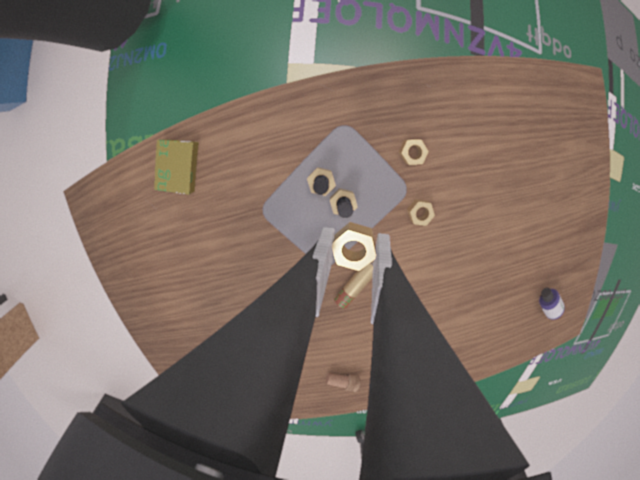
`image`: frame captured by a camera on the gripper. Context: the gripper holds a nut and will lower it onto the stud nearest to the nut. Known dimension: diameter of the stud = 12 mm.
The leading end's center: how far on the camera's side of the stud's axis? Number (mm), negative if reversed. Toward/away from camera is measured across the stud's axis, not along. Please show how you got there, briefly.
Leading end at (355, 240), stud at (345, 210)
Gap along the axis ≈ 58.9 mm
Pushed straight on, it lands at (346, 210)
Its miss has a component of 0.5 px away from the camera
Scale that way ≈ 1.37 px/mm
Offset = 0.5 / 1.37 = 0.4 mm
Answer: -0.4
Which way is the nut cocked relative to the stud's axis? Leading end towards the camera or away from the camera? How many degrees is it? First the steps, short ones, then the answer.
Leading end at (355, 240)
10 mm back along its center line: (353, 251)
If it were straight, that would be at (357, 248)
The difference has a component of 1.7 px away from the camera
At about 1.94 px/mm, that's 1.7 / 1.94 = 0.9 mm
Its rear end leans asin(0.9 / 10) = 5° that way, so its leading end points towards the camera
Answer: towards, 5°
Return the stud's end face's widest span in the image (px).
16 px
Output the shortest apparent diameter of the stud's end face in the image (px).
16 px
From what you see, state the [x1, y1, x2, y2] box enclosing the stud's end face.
[337, 202, 353, 218]
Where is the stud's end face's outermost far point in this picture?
(347, 218)
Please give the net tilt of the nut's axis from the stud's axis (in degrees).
12°
